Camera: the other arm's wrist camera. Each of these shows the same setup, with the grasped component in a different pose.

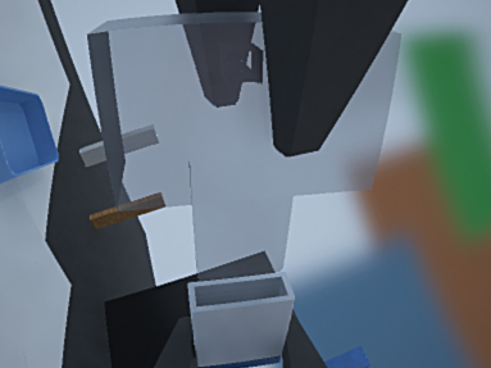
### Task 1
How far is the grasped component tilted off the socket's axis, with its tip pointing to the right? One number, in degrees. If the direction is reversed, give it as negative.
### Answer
0
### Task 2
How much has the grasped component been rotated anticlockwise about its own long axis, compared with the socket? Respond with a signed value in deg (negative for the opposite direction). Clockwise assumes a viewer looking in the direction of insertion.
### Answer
0
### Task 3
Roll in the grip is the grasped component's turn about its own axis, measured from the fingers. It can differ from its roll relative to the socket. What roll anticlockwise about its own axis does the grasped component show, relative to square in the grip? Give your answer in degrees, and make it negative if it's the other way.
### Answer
-19
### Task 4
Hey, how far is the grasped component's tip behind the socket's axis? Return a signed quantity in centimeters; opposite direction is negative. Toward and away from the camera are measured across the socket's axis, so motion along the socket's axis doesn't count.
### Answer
0.0
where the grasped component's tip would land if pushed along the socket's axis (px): (238, 290)

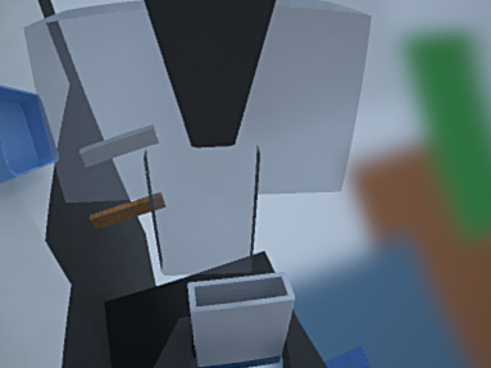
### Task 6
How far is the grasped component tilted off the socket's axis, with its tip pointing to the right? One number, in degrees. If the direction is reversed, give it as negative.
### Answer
0
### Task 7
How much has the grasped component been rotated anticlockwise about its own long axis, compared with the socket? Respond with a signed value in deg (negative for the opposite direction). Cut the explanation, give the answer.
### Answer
-5
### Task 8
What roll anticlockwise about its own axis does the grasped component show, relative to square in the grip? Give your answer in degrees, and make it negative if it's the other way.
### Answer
0
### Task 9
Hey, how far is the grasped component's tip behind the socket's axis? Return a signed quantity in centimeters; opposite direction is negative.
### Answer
-0.2
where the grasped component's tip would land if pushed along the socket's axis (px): (208, 296)

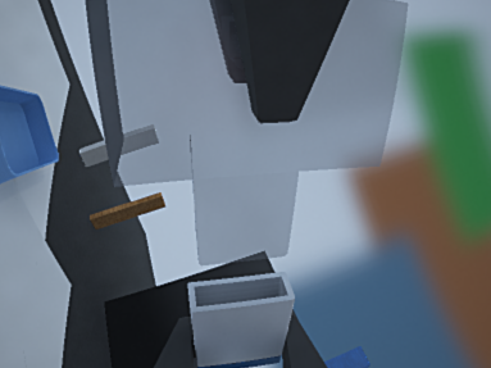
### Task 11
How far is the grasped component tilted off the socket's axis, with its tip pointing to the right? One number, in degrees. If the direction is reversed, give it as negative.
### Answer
0
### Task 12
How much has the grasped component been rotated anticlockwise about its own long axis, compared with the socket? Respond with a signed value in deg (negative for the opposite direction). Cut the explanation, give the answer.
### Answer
0
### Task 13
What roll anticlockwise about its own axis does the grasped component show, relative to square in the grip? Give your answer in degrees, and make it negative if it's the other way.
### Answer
0
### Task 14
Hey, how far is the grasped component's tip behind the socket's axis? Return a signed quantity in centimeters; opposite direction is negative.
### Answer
0.0
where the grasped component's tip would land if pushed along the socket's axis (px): (240, 291)

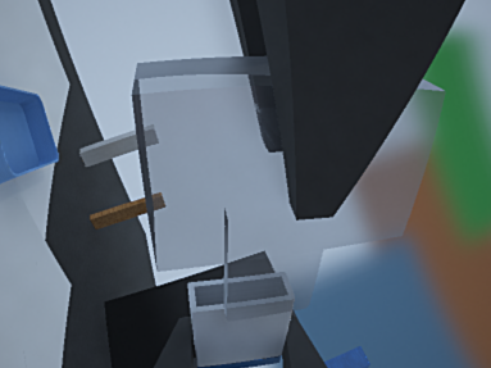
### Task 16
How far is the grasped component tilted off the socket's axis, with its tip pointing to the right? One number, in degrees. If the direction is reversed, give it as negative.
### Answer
0
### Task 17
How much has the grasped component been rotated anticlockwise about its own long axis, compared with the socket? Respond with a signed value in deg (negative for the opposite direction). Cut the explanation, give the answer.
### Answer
2
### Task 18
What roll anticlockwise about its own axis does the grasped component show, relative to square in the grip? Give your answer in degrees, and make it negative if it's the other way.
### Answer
5
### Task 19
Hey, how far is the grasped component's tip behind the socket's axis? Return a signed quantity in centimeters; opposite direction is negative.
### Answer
-0.4
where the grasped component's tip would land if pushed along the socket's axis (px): (266, 310)

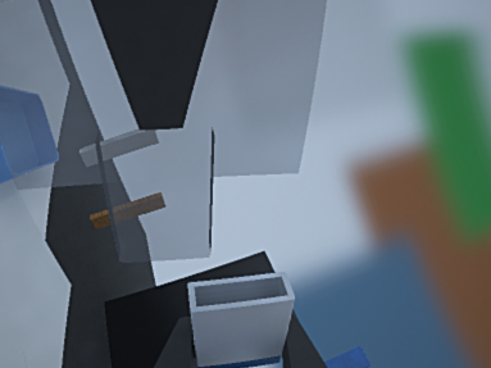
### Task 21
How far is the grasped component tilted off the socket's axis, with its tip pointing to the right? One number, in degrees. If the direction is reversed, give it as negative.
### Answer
-3
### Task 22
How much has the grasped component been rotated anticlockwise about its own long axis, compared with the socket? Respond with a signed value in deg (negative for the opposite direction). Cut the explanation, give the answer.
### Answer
0
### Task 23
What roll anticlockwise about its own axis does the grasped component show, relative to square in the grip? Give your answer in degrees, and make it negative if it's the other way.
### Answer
0
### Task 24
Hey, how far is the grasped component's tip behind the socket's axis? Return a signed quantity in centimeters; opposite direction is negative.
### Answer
0.0
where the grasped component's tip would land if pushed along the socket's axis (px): (171, 295)

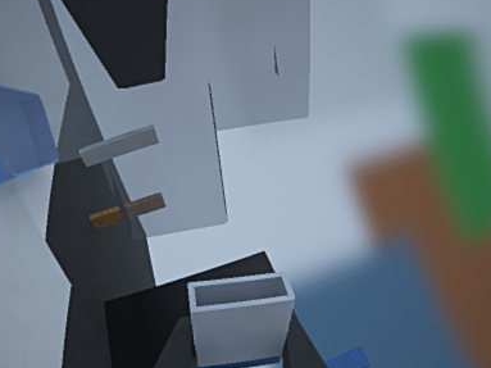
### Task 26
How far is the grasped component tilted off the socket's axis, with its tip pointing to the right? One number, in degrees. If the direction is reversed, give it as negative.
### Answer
6
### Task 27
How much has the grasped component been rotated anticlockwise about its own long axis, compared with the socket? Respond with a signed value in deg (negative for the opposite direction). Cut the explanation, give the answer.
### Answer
0
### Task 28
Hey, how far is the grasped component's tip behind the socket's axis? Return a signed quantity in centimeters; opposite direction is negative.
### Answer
0.0
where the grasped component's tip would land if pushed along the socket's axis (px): (187, 294)

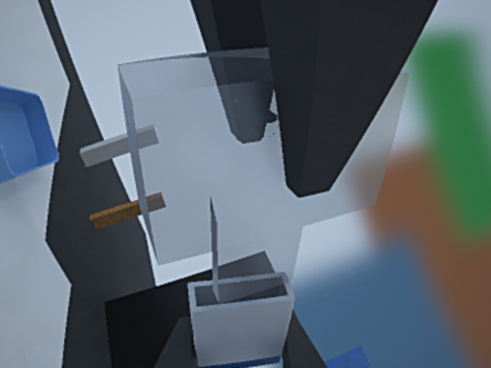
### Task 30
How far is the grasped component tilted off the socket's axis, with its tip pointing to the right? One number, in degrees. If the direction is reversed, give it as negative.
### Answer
0
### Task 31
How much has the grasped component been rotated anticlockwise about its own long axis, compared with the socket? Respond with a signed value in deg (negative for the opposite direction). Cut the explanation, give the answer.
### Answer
12
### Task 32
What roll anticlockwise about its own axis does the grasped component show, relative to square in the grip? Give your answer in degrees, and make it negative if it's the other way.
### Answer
0
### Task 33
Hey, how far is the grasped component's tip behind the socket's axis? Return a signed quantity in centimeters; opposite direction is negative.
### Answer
0.1
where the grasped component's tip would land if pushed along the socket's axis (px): (253, 288)

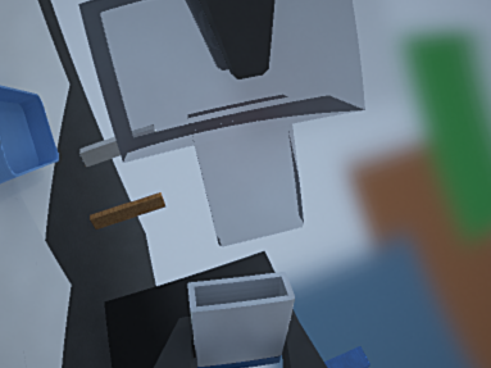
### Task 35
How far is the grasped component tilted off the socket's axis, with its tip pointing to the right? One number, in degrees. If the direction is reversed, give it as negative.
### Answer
12
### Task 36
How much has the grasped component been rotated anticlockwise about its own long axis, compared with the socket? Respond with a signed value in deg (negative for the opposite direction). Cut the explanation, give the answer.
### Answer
0
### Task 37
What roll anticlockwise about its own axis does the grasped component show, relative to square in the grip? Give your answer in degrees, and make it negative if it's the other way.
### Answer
0
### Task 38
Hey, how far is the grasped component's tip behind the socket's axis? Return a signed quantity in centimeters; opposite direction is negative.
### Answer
0.4
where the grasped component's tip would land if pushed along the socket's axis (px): (256, 278)
